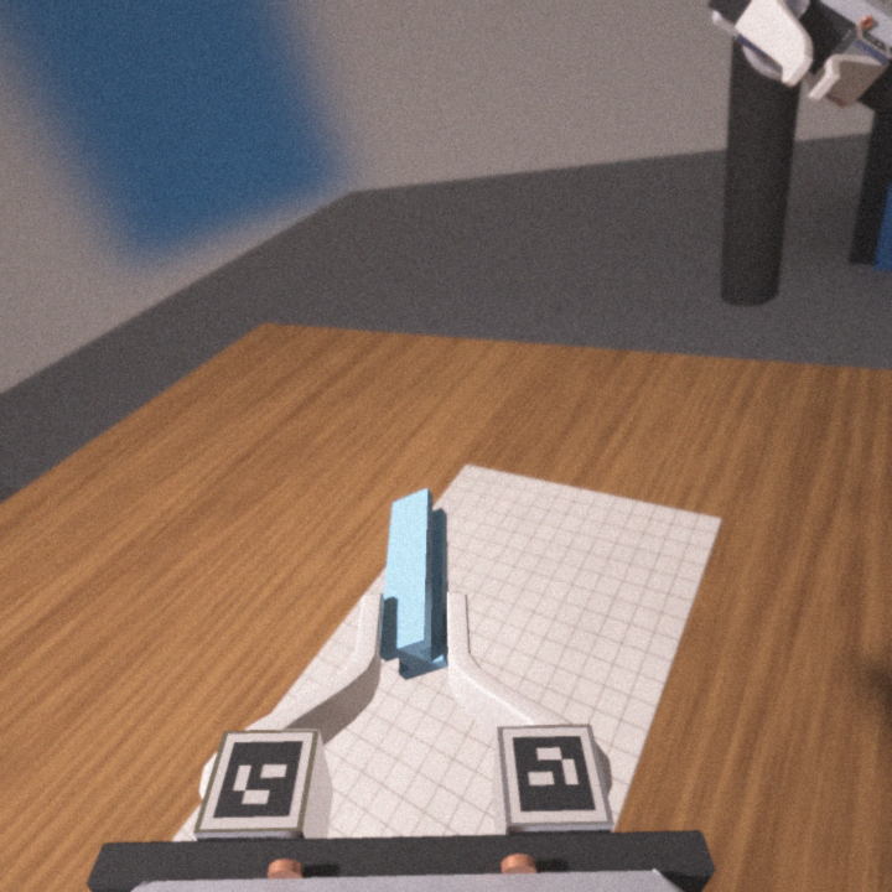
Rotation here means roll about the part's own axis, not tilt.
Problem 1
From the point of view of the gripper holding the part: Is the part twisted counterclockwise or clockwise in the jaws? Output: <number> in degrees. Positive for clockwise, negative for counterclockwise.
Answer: -29
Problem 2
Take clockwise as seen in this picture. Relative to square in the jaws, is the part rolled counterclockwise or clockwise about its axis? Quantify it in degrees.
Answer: 29 deg counterclockwise
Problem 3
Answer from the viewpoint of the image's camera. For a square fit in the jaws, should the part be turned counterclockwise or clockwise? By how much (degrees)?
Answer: 29 deg clockwise
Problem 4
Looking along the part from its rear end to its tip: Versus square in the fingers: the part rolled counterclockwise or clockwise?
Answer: Counterclockwise
